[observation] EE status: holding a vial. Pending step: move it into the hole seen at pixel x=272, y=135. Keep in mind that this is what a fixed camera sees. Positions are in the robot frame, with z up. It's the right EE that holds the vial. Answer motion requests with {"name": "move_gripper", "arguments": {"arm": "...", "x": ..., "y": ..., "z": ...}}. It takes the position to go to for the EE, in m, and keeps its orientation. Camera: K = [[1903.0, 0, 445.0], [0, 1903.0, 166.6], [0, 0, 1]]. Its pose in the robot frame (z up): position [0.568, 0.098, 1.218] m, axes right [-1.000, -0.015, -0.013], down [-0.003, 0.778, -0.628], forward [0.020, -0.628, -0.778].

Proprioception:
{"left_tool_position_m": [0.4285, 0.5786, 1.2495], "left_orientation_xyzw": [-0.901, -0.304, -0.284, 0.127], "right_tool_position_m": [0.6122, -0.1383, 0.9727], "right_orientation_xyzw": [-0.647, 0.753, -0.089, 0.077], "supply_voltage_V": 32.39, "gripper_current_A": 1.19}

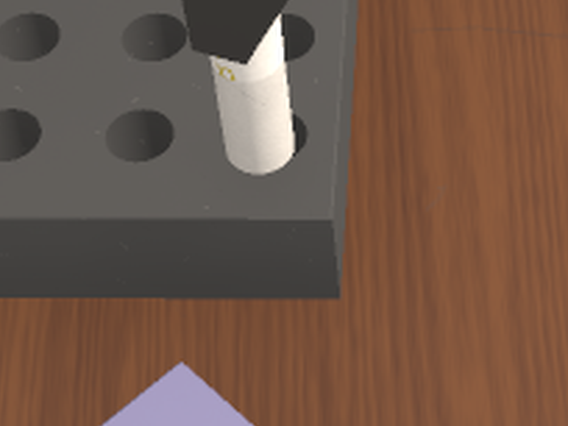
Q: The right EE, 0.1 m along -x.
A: {"name": "move_gripper", "arguments": {"arm": "right", "x": 0.5122, "y": -0.1383, "z": 0.9727}}
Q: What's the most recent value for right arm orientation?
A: [-0.647, 0.753, -0.089, 0.077]
